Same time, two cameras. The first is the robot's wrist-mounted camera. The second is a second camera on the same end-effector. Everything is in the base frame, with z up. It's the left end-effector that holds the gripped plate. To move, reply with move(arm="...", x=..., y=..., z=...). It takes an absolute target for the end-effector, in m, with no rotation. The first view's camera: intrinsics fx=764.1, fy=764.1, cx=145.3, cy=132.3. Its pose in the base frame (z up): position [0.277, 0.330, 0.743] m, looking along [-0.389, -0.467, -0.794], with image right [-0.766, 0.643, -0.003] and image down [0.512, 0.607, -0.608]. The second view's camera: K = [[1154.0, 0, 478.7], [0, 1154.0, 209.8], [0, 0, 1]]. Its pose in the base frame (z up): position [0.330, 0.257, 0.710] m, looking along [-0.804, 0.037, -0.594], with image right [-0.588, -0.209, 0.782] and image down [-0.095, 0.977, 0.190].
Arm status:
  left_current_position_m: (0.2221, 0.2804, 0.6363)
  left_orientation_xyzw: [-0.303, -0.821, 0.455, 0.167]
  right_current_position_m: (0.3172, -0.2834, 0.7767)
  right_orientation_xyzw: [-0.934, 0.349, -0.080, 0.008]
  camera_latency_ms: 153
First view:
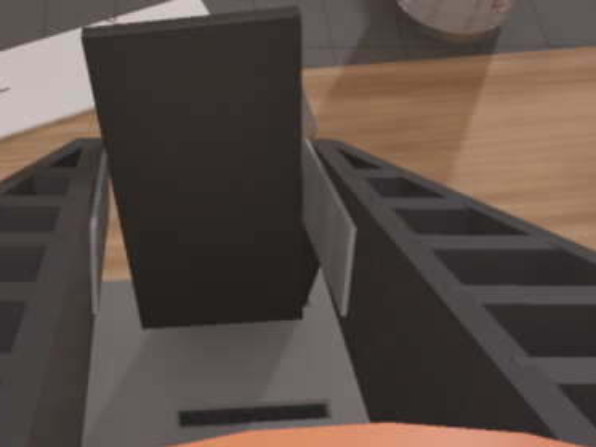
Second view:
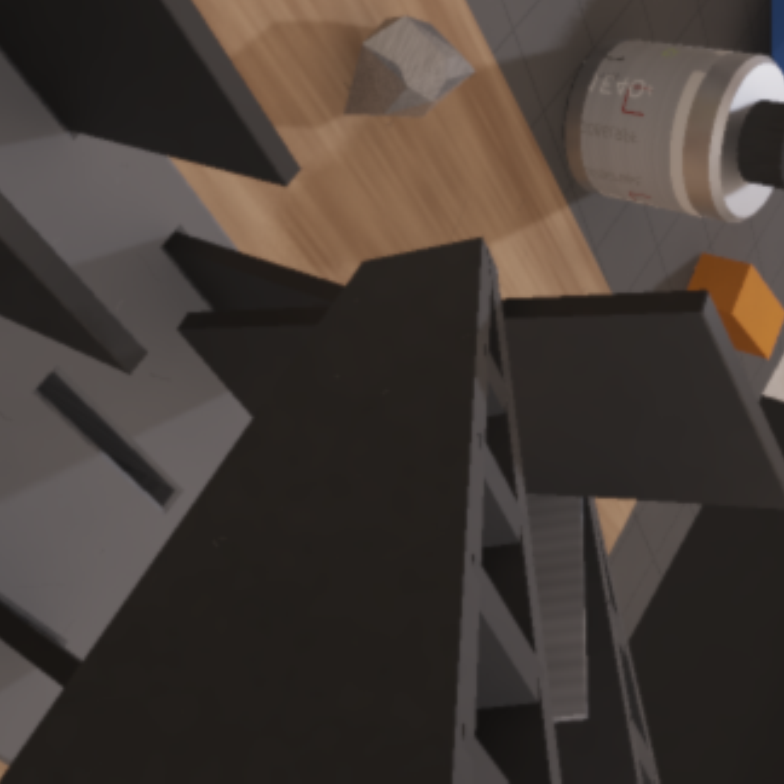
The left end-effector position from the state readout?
(0.2221, 0.2804, 0.6363)
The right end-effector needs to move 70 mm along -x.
move(arm="right", x=0.2472, y=-0.2834, z=0.7767)
